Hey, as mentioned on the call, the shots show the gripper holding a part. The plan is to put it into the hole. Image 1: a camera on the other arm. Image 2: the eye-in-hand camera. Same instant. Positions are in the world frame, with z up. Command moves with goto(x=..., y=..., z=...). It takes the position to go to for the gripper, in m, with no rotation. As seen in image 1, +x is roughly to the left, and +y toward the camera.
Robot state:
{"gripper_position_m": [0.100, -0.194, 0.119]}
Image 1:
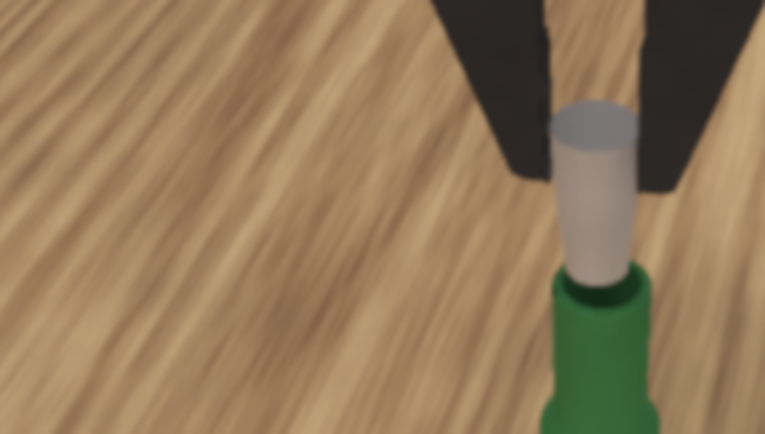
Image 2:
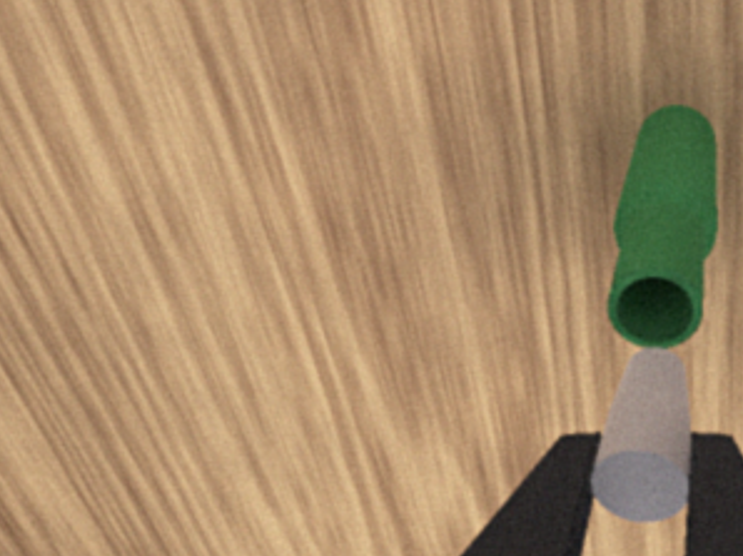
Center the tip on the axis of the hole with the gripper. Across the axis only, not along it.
goto(x=0.100, y=-0.201, z=0.119)
